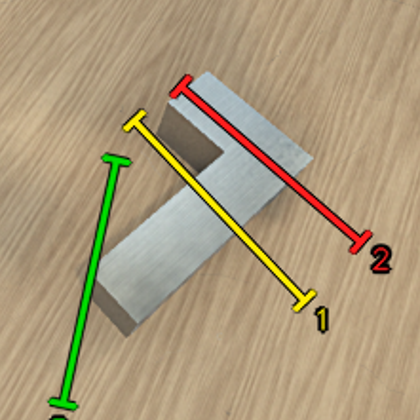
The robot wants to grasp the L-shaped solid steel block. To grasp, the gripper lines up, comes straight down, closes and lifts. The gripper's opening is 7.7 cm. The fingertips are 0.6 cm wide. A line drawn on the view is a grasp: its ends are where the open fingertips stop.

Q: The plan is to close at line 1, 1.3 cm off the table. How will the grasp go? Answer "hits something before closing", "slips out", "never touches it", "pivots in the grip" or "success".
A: success
